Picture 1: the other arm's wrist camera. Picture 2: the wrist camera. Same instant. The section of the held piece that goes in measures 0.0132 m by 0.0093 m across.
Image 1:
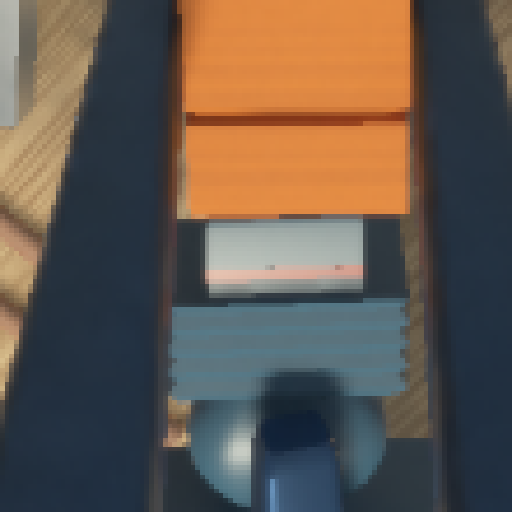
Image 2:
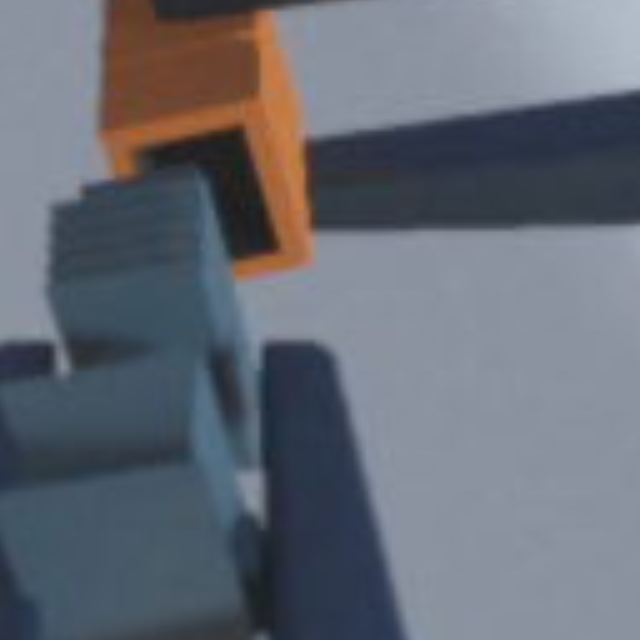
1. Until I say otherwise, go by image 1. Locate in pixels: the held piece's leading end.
[282, 187]
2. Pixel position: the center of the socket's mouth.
[298, 164]
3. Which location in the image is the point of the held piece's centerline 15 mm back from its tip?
[285, 322]
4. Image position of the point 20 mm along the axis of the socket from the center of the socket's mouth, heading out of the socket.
[300, 349]
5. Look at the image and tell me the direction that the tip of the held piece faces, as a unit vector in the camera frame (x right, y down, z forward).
[-0.02, -0.85, -0.53]
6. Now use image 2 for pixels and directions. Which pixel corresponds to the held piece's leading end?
[157, 235]
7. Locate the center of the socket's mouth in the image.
[206, 201]
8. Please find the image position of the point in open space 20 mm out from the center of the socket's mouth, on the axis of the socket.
[209, 358]
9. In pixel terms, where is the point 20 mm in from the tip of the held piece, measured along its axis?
[156, 398]
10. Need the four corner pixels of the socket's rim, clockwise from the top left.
[127, 149], [243, 123], [282, 252], [171, 276]
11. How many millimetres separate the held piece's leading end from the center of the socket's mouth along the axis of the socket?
5 mm
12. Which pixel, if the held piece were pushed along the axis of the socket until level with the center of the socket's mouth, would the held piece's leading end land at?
[157, 198]
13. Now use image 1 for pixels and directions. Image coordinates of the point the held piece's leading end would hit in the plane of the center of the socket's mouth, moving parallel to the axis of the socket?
[281, 138]
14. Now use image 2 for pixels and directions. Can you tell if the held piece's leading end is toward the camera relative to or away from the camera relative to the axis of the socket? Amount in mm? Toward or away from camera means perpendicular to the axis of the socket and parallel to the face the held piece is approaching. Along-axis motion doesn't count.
0 mm
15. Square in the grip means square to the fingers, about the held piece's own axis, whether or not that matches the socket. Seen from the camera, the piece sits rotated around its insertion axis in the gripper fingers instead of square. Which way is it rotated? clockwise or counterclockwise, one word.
counterclockwise
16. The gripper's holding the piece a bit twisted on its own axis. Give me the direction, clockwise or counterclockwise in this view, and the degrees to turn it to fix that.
Clockwise, 13°
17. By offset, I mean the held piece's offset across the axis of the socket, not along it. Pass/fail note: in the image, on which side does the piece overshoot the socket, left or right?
Left
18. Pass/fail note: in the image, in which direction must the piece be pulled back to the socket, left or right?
Right
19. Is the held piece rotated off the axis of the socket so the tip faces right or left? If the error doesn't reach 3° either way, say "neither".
neither
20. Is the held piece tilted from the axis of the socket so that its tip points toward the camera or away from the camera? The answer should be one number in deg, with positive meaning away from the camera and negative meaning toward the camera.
0
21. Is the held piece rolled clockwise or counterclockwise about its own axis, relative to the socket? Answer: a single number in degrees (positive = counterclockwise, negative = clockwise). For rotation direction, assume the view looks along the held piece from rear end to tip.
-2
